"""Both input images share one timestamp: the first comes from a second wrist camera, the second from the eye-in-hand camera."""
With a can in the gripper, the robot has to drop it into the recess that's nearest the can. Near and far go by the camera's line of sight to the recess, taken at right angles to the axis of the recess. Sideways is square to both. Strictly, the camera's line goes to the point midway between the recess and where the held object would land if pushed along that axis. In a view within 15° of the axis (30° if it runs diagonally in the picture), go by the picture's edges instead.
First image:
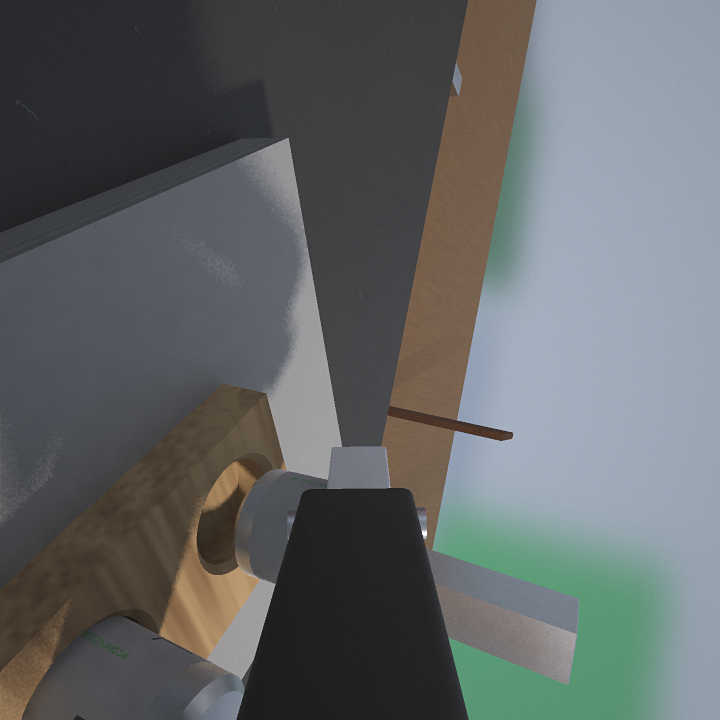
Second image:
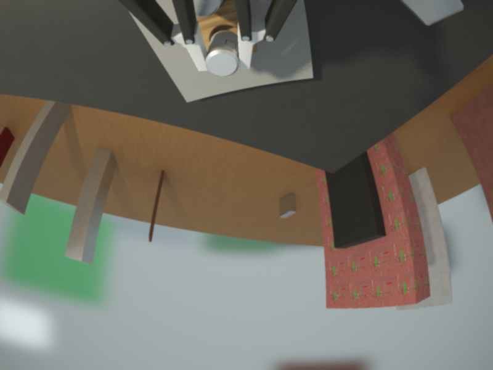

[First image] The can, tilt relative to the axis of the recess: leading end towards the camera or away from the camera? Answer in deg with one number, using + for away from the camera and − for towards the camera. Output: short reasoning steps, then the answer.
Leading end at (259, 519)
10 mm back along its center line: (294, 528)
If it were straight, that would be at (293, 530)
The difference has a component of 0.4 px away from the camera
At about 1.83 px/mm, that's 0.4 / 1.83 = 0.2 mm
Its tail end leans asin(0.2 / 10) = 1° that way, so its leading end points towards the camera
=> -1
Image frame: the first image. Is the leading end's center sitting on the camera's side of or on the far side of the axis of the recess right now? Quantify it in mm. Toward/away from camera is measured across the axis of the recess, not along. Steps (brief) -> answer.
The first image: leading end at (259, 519), recess at (240, 512)
The second image: leading end at (225, 41), recess at (226, 38)
Let g be the gap along the axis, d the offset away from the first image's camera, and s the offset downward in the first image
s ≈ -0.2 mm
In the first image it looks 5.2 mm out along the axis: 0.84 g + 0.54 d = 5.2
In the second image it looks 2.7 mm out along the axis: 0.42 g + 0.8 d - 0.43 s = 2.7
Solving: g = 6.2 mm, d = 0.0 mm
=> 0.0 mm
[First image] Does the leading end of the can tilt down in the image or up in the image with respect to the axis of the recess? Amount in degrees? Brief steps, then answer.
Leading end at (259, 519)
10 mm back along its center line: (294, 528)
If it were straight, that would be at (293, 530)
The difference has a component of 2.6 px up in the image
At about 4.33 px/mm, that's 2.6 / 4.33 = 0.6 mm
Its tail end leans asin(0.6 / 10) = 3° that way, so its leading end points down in the image
=> down, 3°
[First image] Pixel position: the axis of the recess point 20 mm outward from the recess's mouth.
(306, 536)
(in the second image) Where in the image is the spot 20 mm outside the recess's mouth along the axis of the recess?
(223, 48)
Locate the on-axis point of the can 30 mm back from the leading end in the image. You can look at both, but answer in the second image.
(222, 59)
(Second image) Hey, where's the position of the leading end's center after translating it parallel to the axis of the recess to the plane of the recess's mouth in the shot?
(226, 39)
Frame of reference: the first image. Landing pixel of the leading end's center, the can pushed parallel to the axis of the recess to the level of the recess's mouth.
(240, 512)
